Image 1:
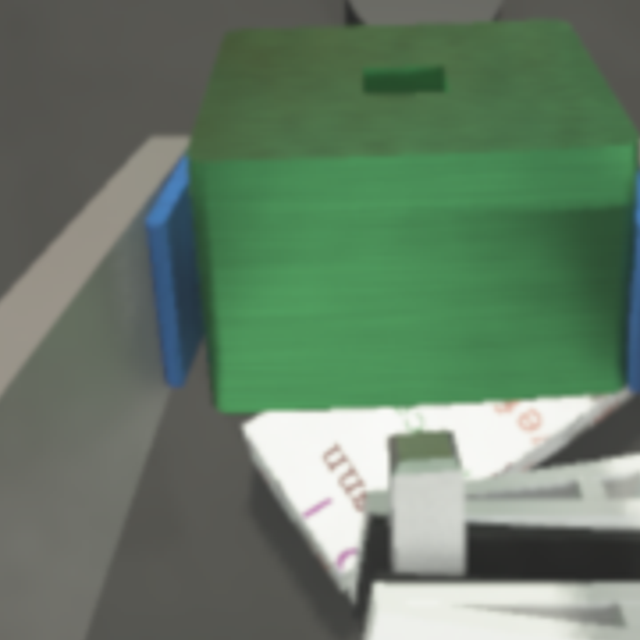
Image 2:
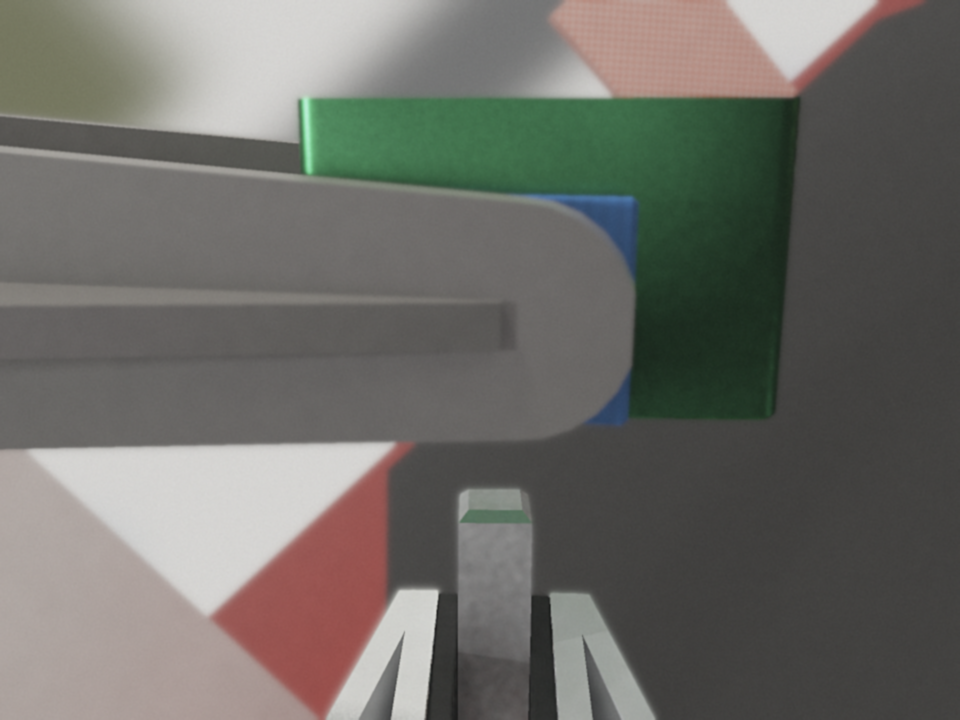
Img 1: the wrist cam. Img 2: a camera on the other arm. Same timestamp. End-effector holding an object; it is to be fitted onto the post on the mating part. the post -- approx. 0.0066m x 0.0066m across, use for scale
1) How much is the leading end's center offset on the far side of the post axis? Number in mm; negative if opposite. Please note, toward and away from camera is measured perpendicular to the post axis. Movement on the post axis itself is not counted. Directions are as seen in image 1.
4
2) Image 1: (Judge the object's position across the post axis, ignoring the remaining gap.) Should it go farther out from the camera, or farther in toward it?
Farther in toward the camera, 4 mm.
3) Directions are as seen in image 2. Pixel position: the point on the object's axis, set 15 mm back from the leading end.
(540, 188)
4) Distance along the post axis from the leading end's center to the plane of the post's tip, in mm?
13 mm
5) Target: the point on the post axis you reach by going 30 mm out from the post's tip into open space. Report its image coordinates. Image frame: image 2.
(498, 163)
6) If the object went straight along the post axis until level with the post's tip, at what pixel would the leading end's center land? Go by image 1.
(414, 423)
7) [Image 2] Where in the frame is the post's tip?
(494, 499)
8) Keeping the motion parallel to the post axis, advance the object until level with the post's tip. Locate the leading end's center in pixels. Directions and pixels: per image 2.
(534, 497)
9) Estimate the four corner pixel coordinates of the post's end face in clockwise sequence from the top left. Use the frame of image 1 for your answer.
(395, 432), (446, 428), (452, 457), (400, 461)
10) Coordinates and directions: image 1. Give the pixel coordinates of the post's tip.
(423, 445)
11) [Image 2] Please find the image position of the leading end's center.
(537, 360)
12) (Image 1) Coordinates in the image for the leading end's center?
(410, 307)
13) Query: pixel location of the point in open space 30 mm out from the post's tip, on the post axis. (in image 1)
(417, 149)
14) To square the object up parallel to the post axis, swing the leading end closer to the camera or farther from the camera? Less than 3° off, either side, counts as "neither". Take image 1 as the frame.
neither
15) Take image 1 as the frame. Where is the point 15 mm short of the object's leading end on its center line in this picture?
(406, 155)
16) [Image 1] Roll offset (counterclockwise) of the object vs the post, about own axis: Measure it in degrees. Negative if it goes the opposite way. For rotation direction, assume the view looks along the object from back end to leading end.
-3
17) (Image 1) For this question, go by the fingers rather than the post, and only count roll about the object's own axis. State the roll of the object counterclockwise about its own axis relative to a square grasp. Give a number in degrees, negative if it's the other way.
6
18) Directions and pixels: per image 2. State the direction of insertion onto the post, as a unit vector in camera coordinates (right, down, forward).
[-0.01, 0.97, 0.25]
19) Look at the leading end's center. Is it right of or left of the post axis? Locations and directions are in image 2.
Right
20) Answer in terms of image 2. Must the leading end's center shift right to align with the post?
No
